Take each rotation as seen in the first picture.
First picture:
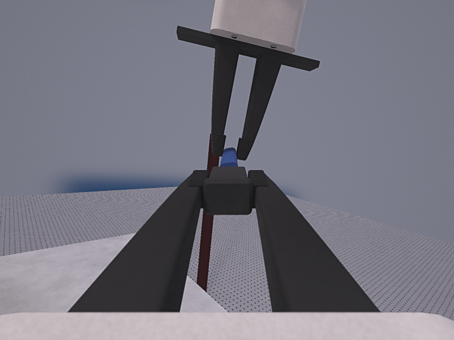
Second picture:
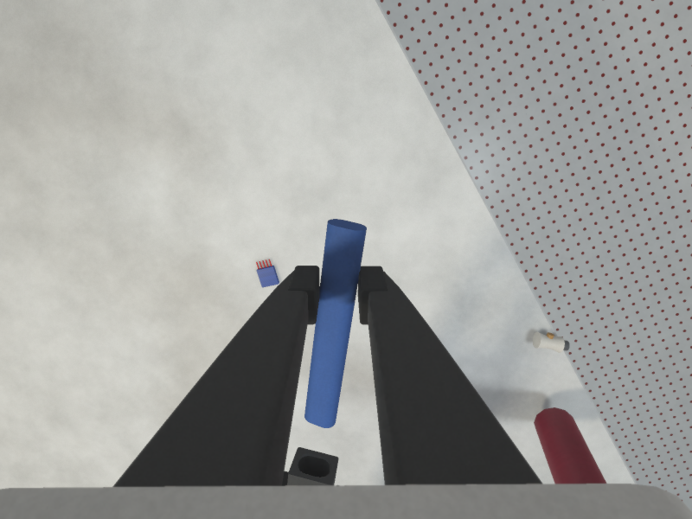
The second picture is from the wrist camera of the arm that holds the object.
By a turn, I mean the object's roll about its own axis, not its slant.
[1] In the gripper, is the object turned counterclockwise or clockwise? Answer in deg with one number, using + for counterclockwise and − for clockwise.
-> 19
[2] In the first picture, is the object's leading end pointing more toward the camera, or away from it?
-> Toward
